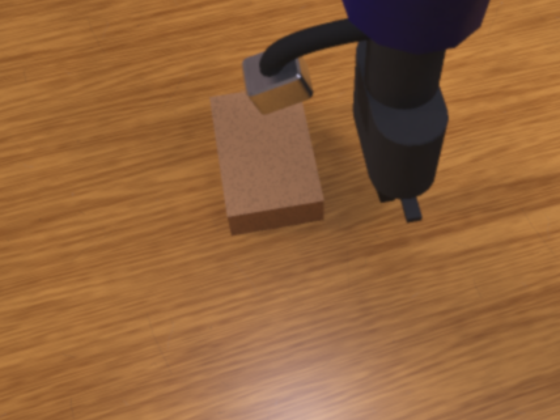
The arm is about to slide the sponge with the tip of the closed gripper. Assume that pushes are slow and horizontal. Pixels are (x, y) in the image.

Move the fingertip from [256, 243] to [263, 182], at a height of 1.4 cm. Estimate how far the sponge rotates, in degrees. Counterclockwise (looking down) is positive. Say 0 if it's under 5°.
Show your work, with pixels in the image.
In the image, it goes mostly up.
The center of mass is at [265, 157].
The push's line passes through the center of mass.
Pushing up, through the center of mass, slides it with almost no turn.
Answer: 0
